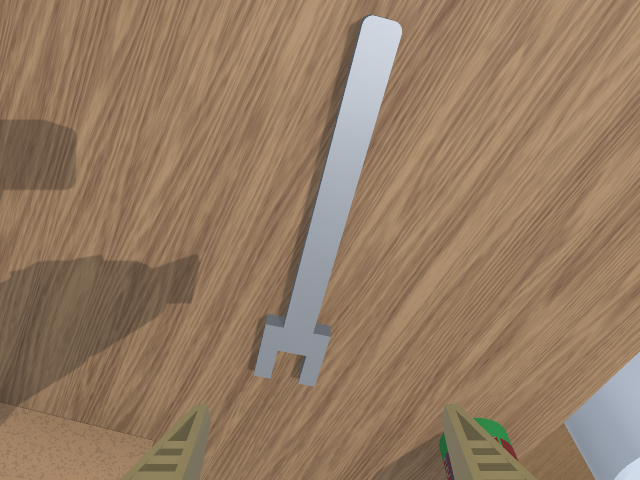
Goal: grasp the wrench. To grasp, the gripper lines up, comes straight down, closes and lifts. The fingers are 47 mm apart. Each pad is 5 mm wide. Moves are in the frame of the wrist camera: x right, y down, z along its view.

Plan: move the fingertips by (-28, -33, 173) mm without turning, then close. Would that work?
No

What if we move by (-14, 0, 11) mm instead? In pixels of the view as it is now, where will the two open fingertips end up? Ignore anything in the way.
(157, 396) and (367, 395)

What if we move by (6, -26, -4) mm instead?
(233, 286) and (478, 285)

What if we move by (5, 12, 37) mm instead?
(258, 409) and (428, 409)

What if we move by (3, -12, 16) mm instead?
(238, 339) and (439, 338)

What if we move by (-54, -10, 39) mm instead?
(48, 329) and (216, 329)
